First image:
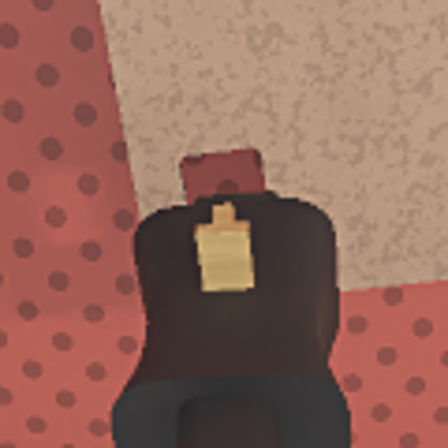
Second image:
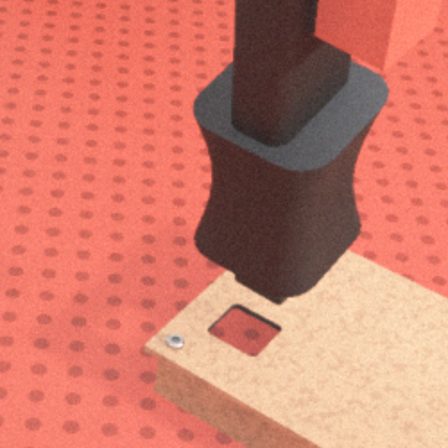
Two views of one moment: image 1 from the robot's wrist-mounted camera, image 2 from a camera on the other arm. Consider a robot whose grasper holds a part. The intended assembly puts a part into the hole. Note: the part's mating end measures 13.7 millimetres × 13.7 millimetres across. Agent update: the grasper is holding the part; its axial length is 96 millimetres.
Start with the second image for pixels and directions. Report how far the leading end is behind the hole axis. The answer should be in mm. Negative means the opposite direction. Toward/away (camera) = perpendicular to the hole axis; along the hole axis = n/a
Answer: -1.1
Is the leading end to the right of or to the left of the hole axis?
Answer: right
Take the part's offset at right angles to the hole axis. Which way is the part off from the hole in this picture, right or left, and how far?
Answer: Right, 3.4 mm
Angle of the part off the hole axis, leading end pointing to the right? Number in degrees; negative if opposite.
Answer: 6
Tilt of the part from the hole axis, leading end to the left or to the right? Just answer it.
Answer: right
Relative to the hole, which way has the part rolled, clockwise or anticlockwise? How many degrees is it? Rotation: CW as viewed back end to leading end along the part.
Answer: 3 deg clockwise
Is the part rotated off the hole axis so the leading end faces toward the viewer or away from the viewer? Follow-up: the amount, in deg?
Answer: 13 deg away
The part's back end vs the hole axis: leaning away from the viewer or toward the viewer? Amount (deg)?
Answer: 13 deg toward
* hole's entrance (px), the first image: [225, 192]
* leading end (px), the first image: [240, 227]
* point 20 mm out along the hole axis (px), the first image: [219, 231]
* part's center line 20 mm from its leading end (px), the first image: [238, 301]
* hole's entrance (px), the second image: [244, 329]
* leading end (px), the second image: [272, 276]
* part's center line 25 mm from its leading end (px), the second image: [279, 204]
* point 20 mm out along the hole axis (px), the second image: [259, 269]
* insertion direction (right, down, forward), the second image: [-0.05, 0.66, 0.75]
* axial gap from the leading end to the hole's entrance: 19.8 mm
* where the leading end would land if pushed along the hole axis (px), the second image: [257, 335]
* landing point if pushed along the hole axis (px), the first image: [244, 188]
